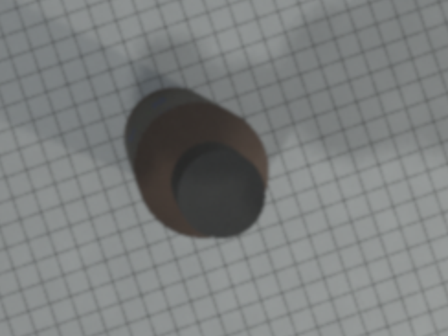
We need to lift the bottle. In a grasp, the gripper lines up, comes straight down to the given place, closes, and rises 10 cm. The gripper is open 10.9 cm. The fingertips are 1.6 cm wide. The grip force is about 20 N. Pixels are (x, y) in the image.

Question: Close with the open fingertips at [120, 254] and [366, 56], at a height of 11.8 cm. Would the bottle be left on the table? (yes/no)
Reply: no
